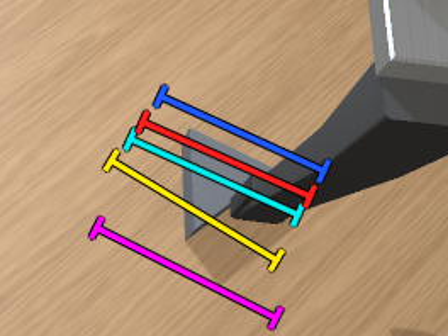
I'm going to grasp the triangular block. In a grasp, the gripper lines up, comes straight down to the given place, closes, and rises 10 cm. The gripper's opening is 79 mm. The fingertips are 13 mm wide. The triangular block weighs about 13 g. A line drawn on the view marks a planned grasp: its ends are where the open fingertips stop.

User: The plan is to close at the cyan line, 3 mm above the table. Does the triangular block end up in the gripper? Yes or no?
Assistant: Yes
